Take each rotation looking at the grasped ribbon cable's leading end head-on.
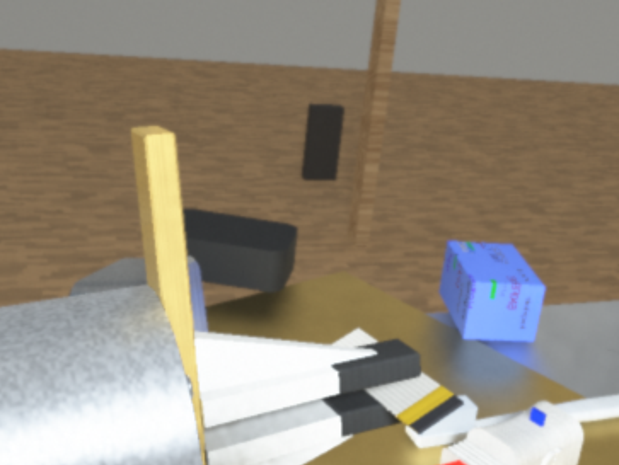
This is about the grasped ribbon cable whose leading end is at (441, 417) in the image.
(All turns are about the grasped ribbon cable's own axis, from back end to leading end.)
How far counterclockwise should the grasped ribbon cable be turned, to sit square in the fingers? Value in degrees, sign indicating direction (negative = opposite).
-21.6

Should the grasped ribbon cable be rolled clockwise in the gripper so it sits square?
Yes
